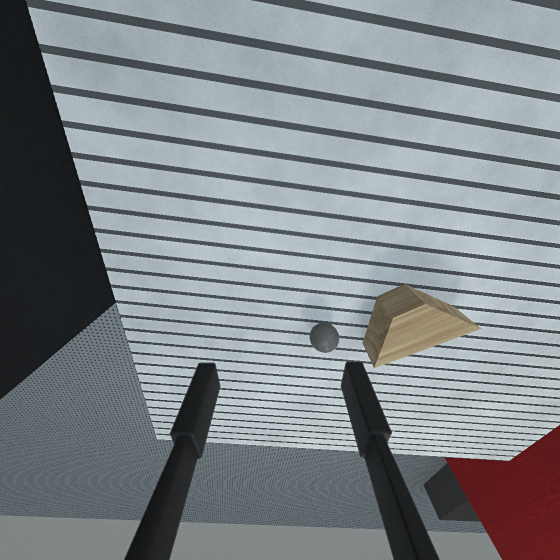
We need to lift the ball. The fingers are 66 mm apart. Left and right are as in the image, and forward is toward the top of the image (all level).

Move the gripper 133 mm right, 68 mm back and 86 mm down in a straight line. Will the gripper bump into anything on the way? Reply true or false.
true
